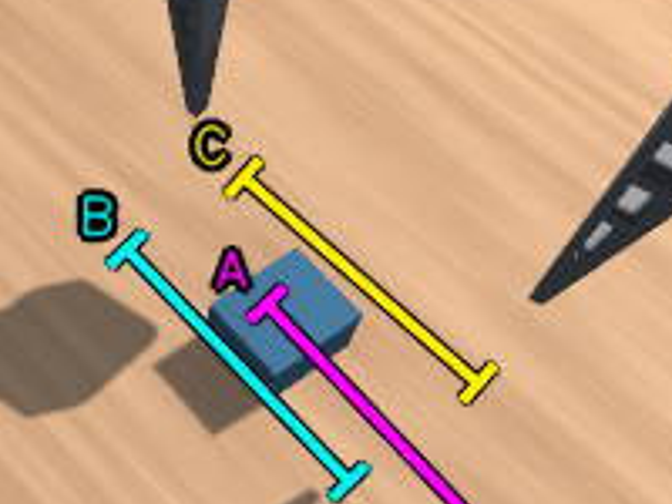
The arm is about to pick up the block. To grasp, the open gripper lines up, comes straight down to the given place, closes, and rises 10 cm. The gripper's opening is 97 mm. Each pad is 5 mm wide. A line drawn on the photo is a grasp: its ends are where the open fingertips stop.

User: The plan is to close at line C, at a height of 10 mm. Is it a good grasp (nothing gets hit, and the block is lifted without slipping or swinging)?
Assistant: No
